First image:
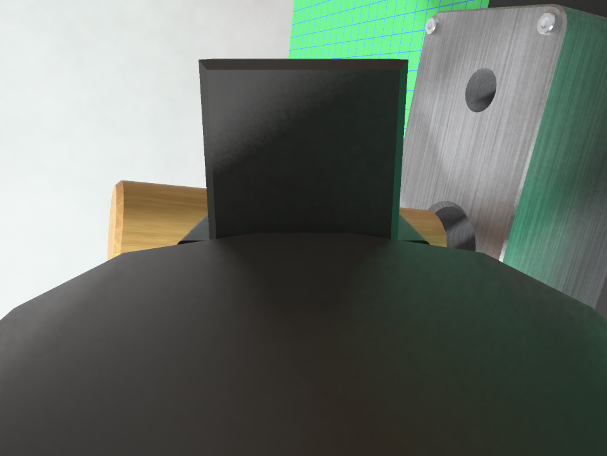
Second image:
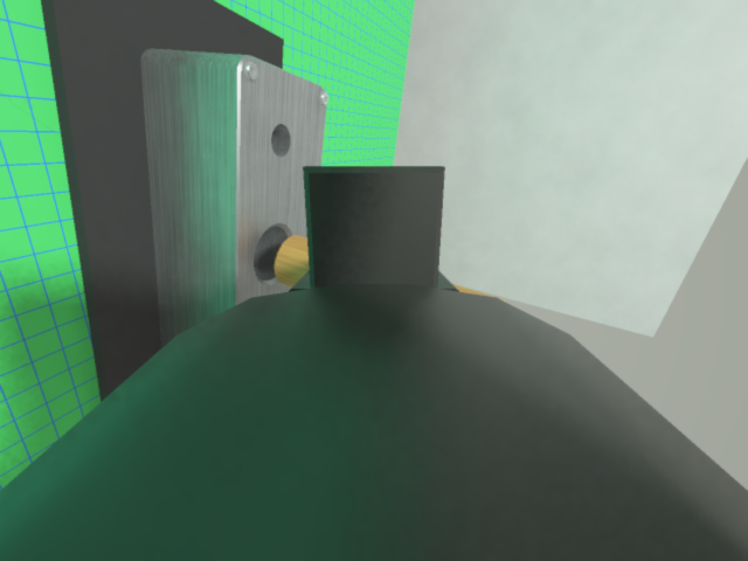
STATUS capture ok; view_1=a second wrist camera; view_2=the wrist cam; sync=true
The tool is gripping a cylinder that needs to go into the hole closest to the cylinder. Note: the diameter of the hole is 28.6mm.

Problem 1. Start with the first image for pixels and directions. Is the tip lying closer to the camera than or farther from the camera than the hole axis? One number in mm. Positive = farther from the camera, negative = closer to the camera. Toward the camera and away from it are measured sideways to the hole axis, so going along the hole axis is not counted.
-1
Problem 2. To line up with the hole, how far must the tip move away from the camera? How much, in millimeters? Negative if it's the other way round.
1
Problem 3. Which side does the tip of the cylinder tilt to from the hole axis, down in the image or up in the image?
Down
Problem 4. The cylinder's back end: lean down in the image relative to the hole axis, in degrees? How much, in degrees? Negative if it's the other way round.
-3
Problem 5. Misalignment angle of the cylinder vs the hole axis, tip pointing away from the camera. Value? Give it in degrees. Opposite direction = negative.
0
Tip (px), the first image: (425, 246)
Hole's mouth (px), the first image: (443, 246)
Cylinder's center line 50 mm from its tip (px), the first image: (296, 238)
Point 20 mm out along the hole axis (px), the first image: (396, 246)
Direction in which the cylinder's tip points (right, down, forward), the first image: [0.91, 0.06, 0.41]
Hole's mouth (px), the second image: (275, 254)
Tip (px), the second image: (288, 258)
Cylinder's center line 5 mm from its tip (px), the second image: (296, 261)
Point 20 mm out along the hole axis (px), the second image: (308, 264)
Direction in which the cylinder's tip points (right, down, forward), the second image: [-0.91, -0.30, 0.29]
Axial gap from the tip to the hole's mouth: 8 mm
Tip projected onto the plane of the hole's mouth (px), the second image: (274, 255)
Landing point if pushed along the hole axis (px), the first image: (444, 246)
